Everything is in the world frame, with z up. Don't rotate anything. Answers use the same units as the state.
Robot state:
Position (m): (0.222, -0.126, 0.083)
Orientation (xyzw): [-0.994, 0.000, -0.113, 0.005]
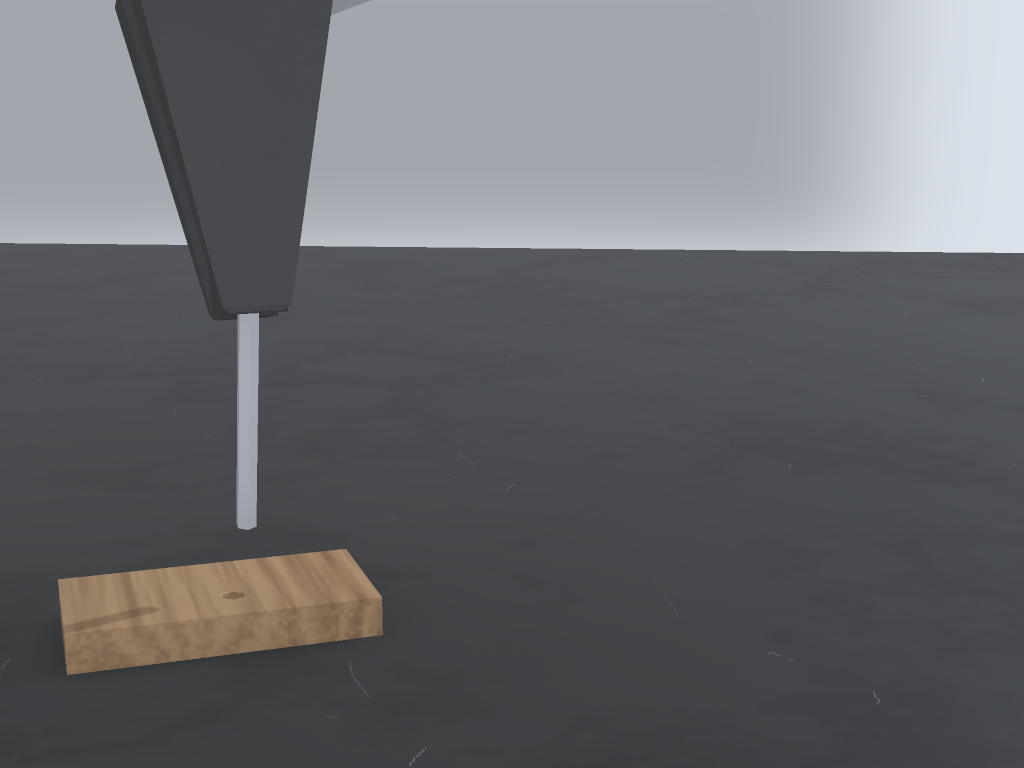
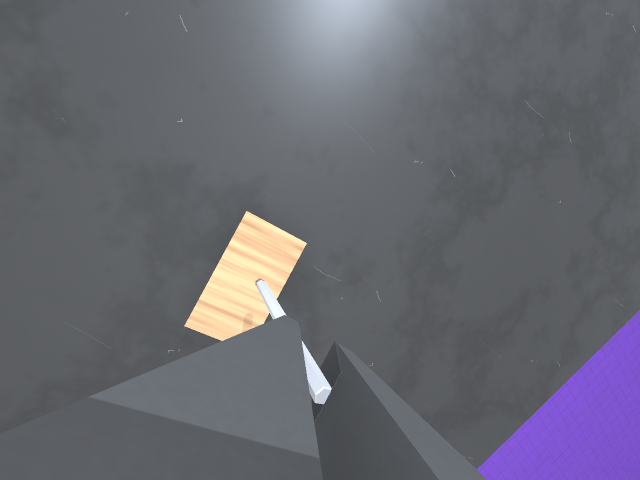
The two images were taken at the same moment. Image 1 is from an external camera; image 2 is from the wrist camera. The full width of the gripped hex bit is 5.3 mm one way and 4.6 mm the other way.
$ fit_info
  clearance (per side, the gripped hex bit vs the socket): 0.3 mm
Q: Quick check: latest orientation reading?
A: [-0.994, 0.000, -0.113, 0.005]
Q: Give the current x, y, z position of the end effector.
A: (0.222, -0.126, 0.083)
